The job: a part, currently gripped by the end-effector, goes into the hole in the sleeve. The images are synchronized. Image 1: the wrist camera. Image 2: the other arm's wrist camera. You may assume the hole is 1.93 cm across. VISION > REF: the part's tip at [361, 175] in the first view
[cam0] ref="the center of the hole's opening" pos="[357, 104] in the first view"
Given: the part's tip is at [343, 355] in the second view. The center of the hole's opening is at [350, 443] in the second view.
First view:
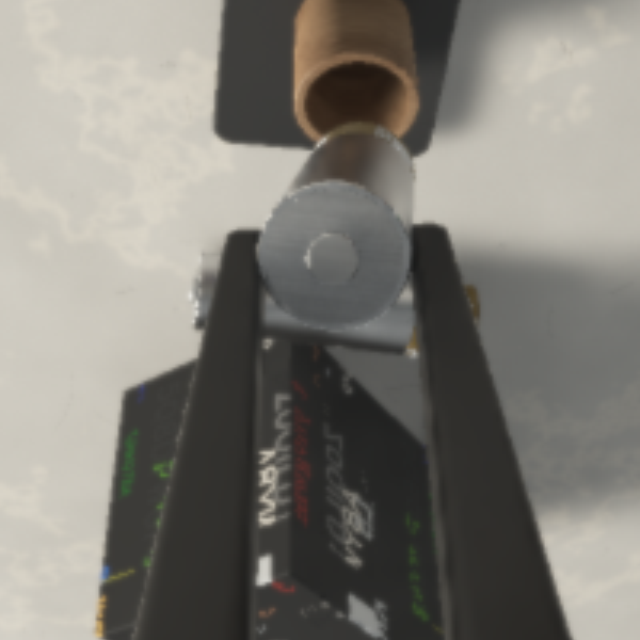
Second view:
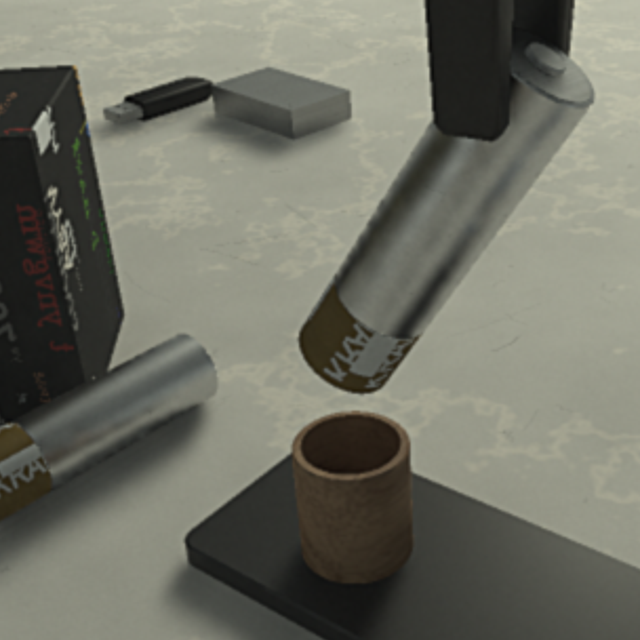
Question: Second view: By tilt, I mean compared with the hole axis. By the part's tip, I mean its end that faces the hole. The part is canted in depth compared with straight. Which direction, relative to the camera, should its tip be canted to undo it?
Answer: Toward the camera
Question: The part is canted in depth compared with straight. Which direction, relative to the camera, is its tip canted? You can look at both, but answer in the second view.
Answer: Away from the camera
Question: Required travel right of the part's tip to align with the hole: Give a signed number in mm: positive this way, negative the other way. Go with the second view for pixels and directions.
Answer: 0
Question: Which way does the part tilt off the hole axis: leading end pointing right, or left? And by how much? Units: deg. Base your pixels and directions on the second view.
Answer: left, 29°
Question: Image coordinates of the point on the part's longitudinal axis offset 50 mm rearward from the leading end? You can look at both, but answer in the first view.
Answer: [342, 233]
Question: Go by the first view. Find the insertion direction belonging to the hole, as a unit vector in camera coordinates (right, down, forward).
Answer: [-0.04, -0.55, 0.83]
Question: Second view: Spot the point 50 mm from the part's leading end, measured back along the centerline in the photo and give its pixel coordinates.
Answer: [488, 144]
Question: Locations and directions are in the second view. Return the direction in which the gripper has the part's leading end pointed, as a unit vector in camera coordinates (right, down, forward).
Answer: [-0.45, 0.63, 0.63]
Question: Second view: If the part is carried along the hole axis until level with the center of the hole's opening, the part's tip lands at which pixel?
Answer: [349, 443]
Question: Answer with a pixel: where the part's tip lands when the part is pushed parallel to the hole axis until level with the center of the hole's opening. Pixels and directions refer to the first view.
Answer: [357, 105]
